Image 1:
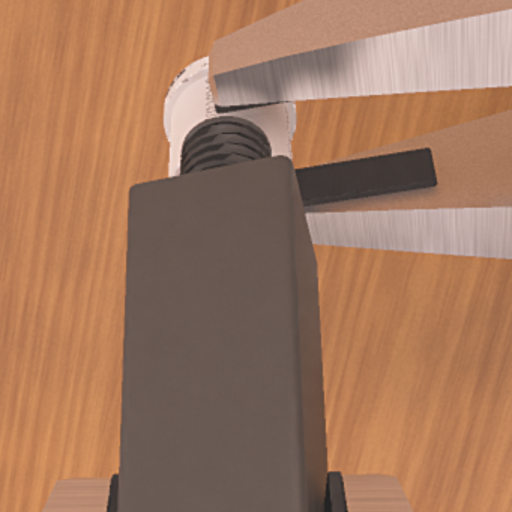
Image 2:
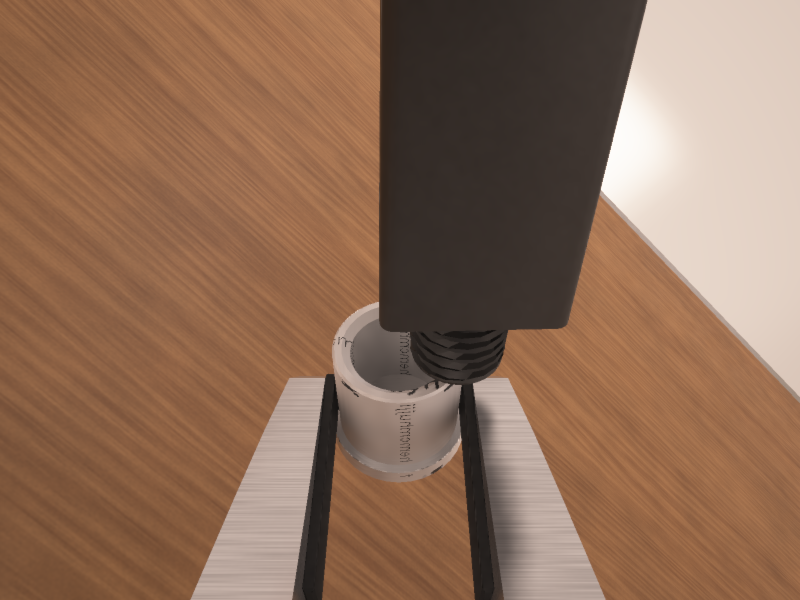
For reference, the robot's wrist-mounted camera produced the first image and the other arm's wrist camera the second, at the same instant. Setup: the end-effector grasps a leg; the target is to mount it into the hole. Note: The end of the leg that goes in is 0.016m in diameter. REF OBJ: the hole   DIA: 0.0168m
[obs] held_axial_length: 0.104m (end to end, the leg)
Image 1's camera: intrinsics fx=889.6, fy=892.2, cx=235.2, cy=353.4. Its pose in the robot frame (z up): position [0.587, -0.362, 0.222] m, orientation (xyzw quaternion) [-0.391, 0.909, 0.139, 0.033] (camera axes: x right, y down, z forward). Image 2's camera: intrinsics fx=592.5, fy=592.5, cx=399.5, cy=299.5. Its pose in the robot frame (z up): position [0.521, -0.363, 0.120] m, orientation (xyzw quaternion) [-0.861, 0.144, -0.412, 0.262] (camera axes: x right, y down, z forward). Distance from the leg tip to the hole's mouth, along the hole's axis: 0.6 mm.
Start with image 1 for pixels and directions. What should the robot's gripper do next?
Shift the leg 0.8 mm right and 9.8 mm farther from the camera. Then guide it straight in.
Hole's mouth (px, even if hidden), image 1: (231, 193)
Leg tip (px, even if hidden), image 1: (226, 151)
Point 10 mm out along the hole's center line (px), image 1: (232, 232)
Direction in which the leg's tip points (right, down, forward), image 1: [-0.01, -0.78, 0.62]
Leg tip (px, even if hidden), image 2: (456, 349)
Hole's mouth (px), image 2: (398, 345)
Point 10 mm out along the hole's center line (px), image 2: (398, 305)
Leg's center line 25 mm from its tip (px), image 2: (469, 234)
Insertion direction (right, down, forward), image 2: [0.00, 0.69, 0.72]
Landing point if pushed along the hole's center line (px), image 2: (456, 351)
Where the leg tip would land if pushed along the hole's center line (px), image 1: (226, 149)
